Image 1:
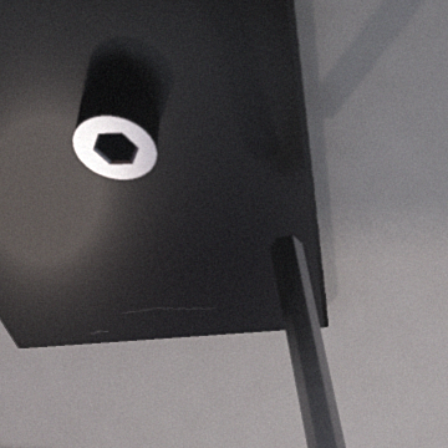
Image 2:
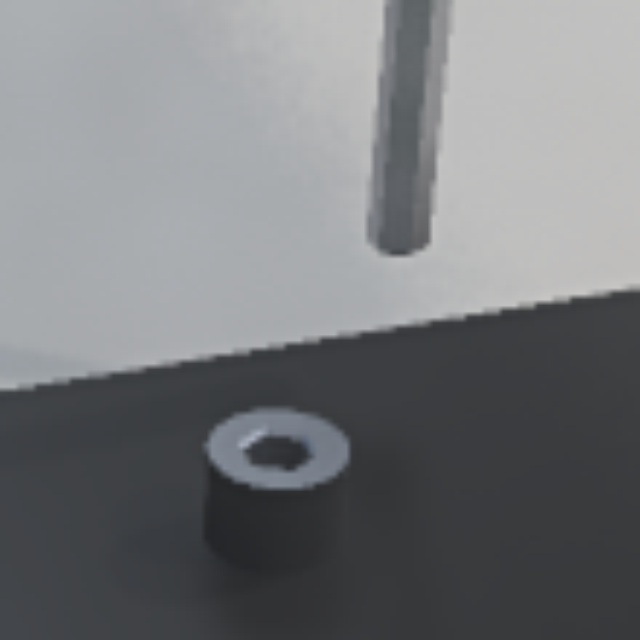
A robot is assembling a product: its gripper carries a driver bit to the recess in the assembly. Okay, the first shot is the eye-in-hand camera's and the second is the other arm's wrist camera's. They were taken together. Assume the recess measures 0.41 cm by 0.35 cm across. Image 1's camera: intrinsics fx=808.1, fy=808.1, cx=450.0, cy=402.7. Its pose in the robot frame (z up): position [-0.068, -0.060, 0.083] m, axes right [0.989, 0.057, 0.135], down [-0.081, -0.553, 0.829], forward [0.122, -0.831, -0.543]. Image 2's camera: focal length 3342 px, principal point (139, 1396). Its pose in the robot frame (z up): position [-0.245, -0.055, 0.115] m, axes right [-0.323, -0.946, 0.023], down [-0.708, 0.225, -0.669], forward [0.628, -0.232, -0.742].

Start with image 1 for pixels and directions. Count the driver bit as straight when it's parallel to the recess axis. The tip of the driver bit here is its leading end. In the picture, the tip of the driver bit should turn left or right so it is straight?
right
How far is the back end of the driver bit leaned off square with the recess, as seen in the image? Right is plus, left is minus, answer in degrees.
7°
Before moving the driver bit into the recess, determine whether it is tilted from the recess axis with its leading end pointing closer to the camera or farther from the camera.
closer
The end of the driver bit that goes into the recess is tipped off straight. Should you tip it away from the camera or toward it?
away
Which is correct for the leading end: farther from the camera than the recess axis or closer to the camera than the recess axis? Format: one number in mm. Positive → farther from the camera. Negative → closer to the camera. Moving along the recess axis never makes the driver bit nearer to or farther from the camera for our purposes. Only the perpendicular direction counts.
9.8
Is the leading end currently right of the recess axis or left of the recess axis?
right
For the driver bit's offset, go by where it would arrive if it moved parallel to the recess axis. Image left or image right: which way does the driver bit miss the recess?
Image right
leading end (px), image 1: (285, 244)
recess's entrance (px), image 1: (115, 148)
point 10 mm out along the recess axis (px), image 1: (106, 215)
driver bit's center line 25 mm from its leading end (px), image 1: (321, 421)
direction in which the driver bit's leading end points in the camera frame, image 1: [-0.25, -0.84, 0.48]
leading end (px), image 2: (396, 246)
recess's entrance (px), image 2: (278, 448)
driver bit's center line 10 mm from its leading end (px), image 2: (412, 78)
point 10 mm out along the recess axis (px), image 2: (288, 287)
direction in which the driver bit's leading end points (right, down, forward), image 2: [-0.04, 0.76, 0.65]
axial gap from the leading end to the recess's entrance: 1.8 mm
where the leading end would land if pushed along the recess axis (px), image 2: (394, 273)
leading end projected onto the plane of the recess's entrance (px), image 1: (285, 233)
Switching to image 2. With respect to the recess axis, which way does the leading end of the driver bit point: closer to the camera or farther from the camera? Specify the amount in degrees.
closer, 8°
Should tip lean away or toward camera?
away
